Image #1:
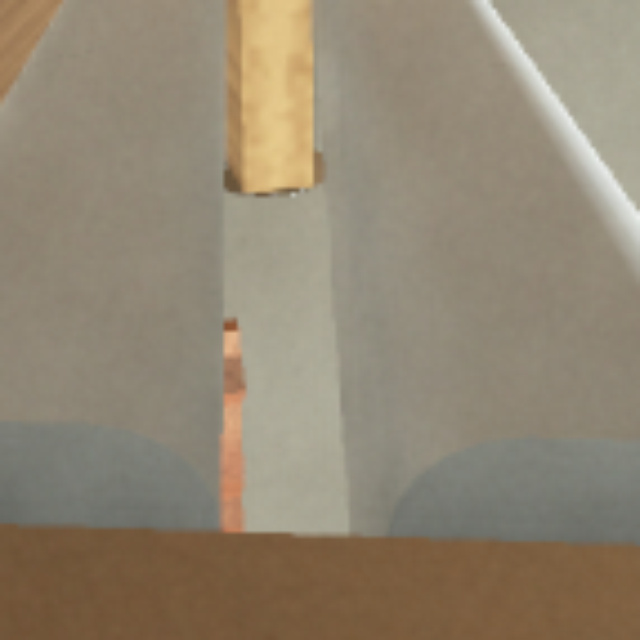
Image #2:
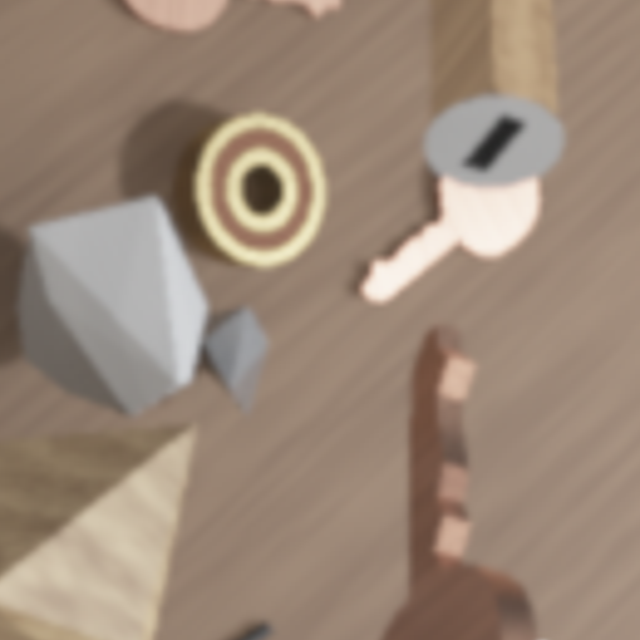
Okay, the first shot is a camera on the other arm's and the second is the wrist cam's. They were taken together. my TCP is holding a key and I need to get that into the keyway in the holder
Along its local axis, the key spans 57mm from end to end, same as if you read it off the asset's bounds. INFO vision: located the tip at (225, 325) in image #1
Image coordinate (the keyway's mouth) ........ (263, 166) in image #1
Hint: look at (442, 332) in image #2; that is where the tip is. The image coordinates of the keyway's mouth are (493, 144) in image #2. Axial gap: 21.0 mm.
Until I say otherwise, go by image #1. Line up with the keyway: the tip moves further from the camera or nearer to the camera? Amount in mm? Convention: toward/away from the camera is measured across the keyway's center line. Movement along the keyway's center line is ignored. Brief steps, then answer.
Image #1: tip at (225, 325), keyway at (263, 166)
Image #2: tip at (442, 332), keyway at (493, 144)
Let g be the gap along the axis, d the offset away from image #1's camera, and s the offset to the right in image #1
s ≈ -4.5 mm
In image #1 it looks 17.2 mm out along the axis: 0.91 g - 0.41 d - 0.01 s = 17.2
In image #2 it looks 17.9 mm out along the axis: 0.76 g + 0.62 d + 0.21 s = 17.9
Solving: g = 21.0 mm, d = 4.7 mm
=> nearer, 4.7 mm
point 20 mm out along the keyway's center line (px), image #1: (266, 338)
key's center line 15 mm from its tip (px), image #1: (226, 446)
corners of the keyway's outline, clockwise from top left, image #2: (502, 113), (528, 122), (485, 173), (460, 164)
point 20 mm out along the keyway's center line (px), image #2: (499, 302)
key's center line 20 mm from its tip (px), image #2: (441, 504)
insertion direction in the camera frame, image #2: [0.02, -0.90, 0.43]
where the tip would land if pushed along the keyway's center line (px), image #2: (439, 167)
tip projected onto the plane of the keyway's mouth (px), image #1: (221, 149)
